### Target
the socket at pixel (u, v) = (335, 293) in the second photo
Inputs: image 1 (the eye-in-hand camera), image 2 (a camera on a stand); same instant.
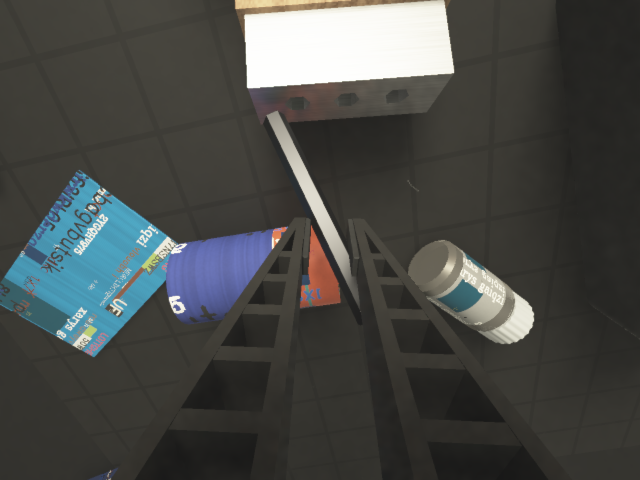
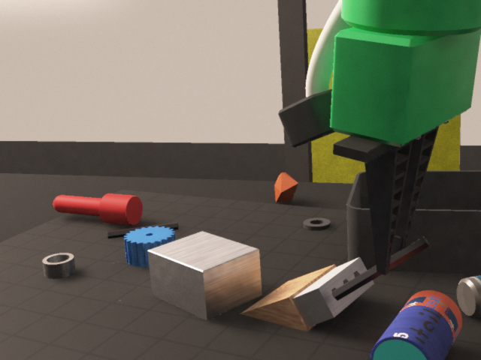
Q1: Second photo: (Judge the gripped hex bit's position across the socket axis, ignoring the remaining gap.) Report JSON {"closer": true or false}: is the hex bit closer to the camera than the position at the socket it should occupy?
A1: {"closer": true}
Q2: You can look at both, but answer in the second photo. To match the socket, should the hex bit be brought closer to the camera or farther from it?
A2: Farther
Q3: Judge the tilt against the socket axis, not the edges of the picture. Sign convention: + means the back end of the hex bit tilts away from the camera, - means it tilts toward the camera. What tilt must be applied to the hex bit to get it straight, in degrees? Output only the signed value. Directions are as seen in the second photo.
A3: -19.7
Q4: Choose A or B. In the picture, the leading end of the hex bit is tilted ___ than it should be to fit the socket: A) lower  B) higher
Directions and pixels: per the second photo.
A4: A
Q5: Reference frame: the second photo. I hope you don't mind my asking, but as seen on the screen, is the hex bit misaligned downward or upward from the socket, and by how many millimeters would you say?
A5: Downward, 1.3 mm
